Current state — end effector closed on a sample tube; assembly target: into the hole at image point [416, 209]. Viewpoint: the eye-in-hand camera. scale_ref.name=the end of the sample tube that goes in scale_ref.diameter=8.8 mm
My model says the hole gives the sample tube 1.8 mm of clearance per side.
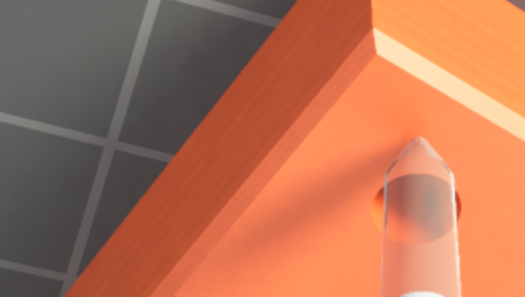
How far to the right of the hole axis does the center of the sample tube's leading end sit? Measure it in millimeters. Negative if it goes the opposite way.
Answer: 1.1

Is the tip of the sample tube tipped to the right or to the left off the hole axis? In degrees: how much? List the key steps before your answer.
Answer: Tip at (418, 143)
20 mm back along its center line: (420, 251)
If it were straight, that would be at (429, 251)
The difference has a component of 9.2 px to the left
At about 8.69 px/mm, that's 9.2 / 8.69 = 1.1 mm
Its rear end leans asin(1.1 / 20) = 3° that way, so its tip points to the right
Answer: 3 deg right

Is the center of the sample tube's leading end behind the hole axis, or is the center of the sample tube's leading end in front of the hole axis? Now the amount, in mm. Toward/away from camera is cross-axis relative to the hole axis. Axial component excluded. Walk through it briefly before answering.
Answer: Tip at (418, 143), hole at (416, 209)
Gap along the axis ≈ 0.2 mm
Pushed straight in, it lands at (418, 142)
Its miss has a component of 66.8 px toward the viewer
Scale that way ≈ 5.94 px/mm
Offset = 66.8 / 5.94 = 11.2 mm
Answer: 11.2 mm in front

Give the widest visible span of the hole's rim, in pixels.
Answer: 90

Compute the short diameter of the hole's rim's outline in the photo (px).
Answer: 70

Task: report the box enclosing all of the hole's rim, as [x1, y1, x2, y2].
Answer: [371, 173, 461, 244]

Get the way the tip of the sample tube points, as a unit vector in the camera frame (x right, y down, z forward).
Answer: [0.00, -0.43, 0.90]

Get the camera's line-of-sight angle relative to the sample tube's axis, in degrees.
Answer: 38
